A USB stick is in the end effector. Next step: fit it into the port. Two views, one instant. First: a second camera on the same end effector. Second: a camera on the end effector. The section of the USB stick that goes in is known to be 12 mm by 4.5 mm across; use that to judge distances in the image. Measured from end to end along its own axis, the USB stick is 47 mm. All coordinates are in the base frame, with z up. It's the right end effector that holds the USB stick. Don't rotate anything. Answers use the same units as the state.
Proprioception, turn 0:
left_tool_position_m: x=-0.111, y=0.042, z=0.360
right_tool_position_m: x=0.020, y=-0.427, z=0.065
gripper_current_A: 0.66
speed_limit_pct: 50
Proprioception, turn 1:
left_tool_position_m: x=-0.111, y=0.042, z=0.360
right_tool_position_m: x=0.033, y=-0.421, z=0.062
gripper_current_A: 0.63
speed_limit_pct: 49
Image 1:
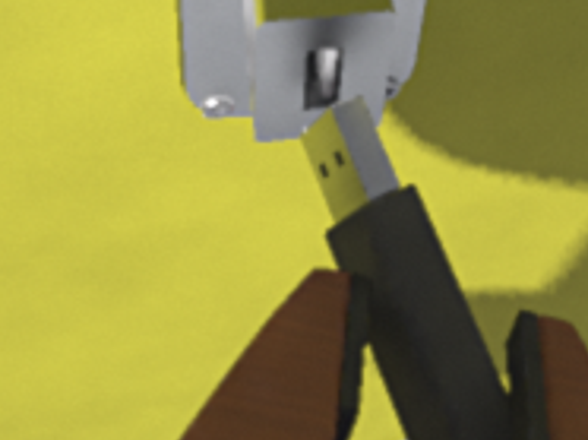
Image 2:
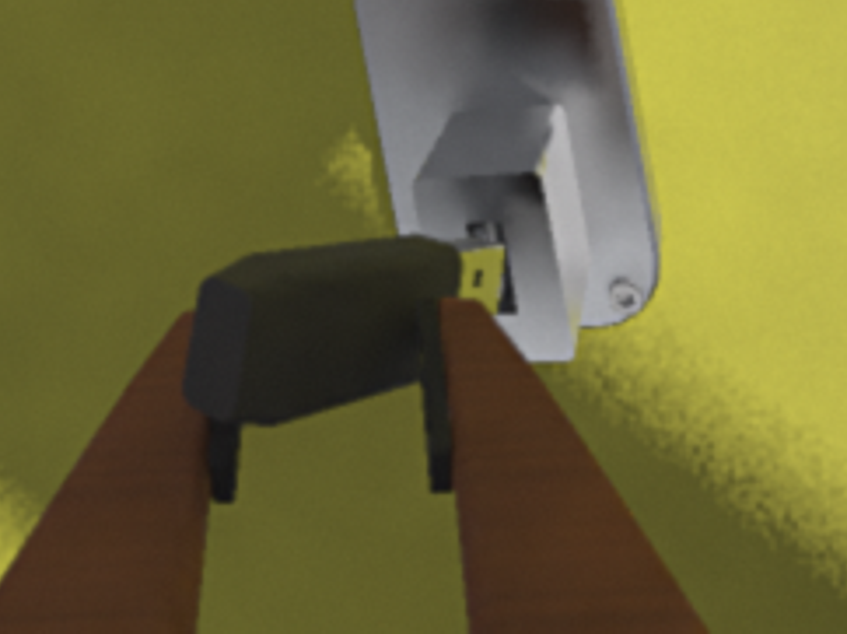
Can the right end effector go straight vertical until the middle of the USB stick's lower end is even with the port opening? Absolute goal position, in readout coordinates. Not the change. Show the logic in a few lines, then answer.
Now at x=0.033, y=-0.421, z=0.062
Move by x=0.000, y=0.000, z=-0.005
x: 0.033 + 0.000 = 0.033
y: -0.421 + 0.000 = -0.421
z: 0.062 - 0.005 = 0.057
Answer: x=0.033, y=-0.421, z=0.057
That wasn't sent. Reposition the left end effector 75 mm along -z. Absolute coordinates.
x=-0.111, y=0.042, z=0.285
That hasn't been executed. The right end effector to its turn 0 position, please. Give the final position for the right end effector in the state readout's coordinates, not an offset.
x=0.020, y=-0.427, z=0.065
